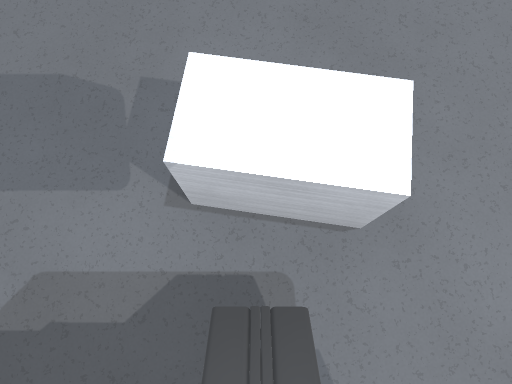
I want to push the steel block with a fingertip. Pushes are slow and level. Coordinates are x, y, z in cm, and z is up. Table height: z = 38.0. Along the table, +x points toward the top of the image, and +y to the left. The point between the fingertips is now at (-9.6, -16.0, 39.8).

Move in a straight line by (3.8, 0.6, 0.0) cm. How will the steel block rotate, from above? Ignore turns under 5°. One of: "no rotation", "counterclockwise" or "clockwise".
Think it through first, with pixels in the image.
The push goes from (259, 318) to (236, 169).
In the image, it goes mostly up.
The center of mass is at (285, 151).
The push's line passes left of the center of mass.
Pushing up, left of the center of mass, turns it clockwise.
Answer: clockwise
